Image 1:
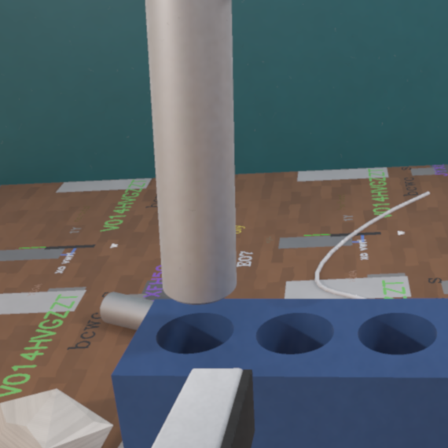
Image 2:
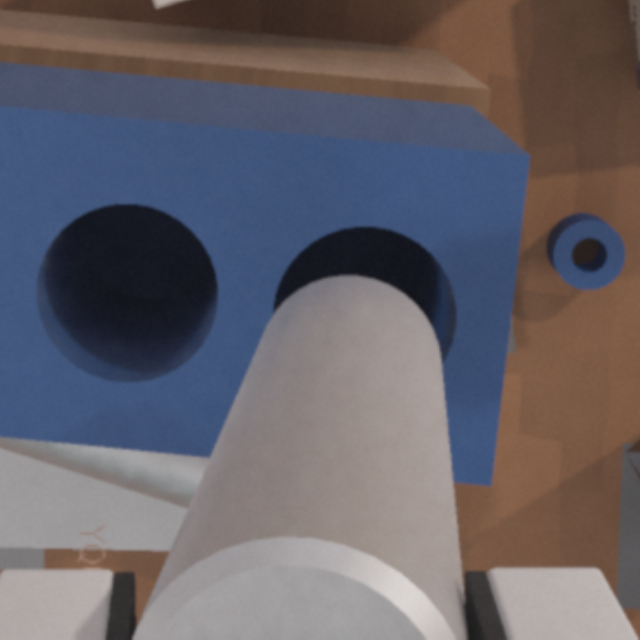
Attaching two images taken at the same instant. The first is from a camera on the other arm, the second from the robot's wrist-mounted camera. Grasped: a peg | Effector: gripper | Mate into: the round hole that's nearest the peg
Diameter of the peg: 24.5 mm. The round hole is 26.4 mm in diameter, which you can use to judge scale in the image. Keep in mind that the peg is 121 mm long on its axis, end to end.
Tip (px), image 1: [199, 287]
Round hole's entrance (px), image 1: [195, 332]
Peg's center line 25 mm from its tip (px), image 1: [197, 221]
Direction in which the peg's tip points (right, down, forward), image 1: [-0.03, 0.92, 0.40]
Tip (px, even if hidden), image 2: [349, 363]
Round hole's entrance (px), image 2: [364, 316]
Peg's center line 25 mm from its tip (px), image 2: [343, 404]
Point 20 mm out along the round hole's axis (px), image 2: [372, 349]
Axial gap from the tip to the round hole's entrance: 15.3 mm
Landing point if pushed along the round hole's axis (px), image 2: [344, 338]
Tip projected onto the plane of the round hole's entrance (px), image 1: [204, 327]
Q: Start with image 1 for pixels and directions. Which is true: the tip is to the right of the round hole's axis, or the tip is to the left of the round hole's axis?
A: Right
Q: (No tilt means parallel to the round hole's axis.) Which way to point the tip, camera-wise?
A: Toward the camera.
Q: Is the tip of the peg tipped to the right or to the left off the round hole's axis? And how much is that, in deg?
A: Left, 4°
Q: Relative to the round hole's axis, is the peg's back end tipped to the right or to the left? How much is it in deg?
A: Right, 4°
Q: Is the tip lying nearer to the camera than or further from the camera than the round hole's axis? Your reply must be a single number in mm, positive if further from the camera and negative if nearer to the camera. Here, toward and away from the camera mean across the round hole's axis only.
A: 2.5
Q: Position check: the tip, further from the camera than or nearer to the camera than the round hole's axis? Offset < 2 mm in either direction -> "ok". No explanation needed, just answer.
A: Further
